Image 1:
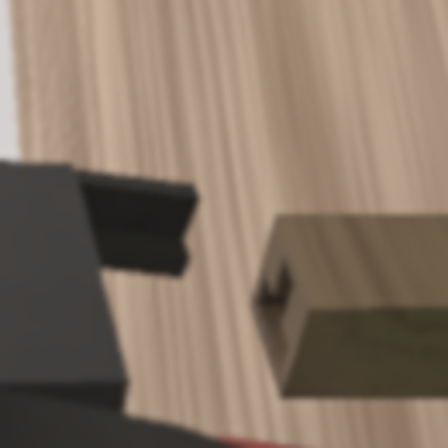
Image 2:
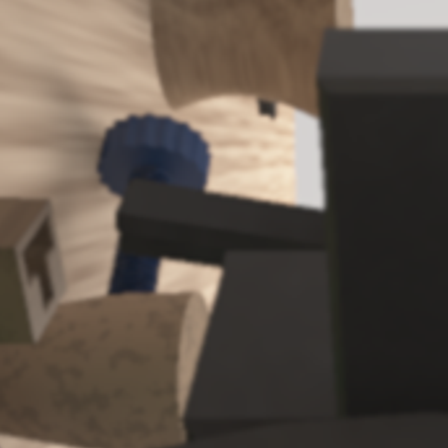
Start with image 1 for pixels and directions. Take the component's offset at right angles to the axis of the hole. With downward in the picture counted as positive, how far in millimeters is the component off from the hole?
-7.5 mm
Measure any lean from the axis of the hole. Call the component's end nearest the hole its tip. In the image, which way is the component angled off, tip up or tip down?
Tip down
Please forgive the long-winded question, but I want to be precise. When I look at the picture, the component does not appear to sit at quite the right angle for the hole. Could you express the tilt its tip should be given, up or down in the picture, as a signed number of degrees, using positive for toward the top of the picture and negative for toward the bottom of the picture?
+7°
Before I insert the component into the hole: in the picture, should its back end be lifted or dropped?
Dropped
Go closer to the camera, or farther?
Closer.
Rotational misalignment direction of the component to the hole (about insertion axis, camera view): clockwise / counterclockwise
counterclockwise
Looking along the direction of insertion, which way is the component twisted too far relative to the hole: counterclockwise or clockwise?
counterclockwise
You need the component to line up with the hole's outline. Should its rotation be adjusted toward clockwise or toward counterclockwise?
It should be adjusted toward clockwise.
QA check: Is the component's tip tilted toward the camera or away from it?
The tip is tilted 7° away from the camera.
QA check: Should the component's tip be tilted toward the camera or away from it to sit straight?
The tip should be tilted 7° toward the camera.
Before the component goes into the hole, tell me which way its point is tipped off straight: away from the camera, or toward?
Away
